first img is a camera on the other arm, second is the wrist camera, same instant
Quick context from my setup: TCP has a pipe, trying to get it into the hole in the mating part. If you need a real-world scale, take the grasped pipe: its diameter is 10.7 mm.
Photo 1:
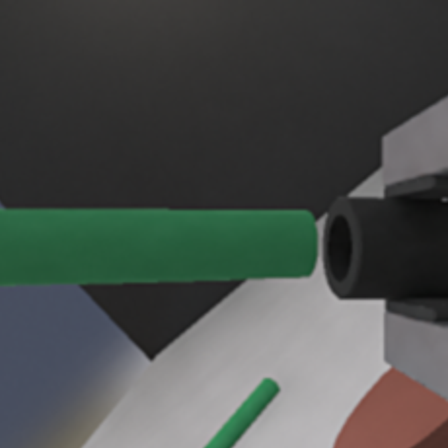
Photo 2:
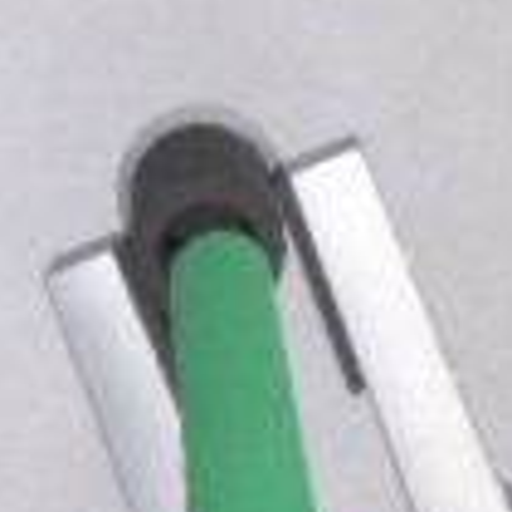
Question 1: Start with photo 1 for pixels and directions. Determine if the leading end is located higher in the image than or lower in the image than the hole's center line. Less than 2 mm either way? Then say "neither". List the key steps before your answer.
Leading end at (305, 244), hole at (339, 248)
Gap along the axis ≈ 6.3 mm
Pushed straight in, it lands at (342, 244)
Its miss has a component of 3.5 px up in the image
Scale that way ≈ 6.16 px/mm
Offset = 3.5 / 6.16 = 0.6 mm
Final answer: neither

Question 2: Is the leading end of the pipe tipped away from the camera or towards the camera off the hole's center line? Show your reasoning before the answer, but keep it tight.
Leading end at (305, 244)
30 mm back along its center line: (114, 246)
If it were straight, that would be at (113, 242)
The difference has a component of 1.4 px towards the camera
At about 0.89 px/mm, that's 1.4 / 0.89 = 1.6 mm
Its tail end leans asin(1.6 / 30) = 3° that way, so its leading end points away from the camera
Final answer: away

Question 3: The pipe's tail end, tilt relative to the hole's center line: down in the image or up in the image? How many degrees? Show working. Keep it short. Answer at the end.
Leading end at (305, 244)
30 mm back along its center line: (114, 246)
If it were straight, that would be at (113, 242)
The difference has a component of 3.8 px down in the image
At about 6.84 px/mm, that's 3.8 / 6.84 = 0.6 mm
Its tail end leans asin(0.6 / 30) = 1° that way, so its leading end points up in the image
Final answer: 1 deg down

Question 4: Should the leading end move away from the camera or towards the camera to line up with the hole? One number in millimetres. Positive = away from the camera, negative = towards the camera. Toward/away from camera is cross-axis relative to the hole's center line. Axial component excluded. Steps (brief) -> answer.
Photo 1: leading end at (305, 244), hole at (339, 248)
Photo 2: leading end at (220, 280), hole at (208, 252)
Let g be the gap along the axis, d the offset away from photo 1's camera, and s the offset downward in photo 1
s ≈ -0.6 mm
In photo 1 it looks 5.4 mm out along the axis: 0.93 g + 0.37 d = 5.4
In photo 2 it looks 3.0 mm out along the axis: 0.31 g - 0.92 d + 0.23 s = 3.0
Solving: g = 6.3 mm, d = -1.3 mm
Final answer: 1.3

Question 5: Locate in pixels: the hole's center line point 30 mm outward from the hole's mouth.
(154, 246)

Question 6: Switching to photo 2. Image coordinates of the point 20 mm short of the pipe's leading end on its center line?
(231, 360)

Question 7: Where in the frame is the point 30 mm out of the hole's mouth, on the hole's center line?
(222, 354)

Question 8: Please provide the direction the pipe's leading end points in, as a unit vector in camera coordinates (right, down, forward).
[-0.01, -0.54, 0.84]

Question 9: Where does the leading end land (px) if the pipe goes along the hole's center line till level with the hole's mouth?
(217, 261)
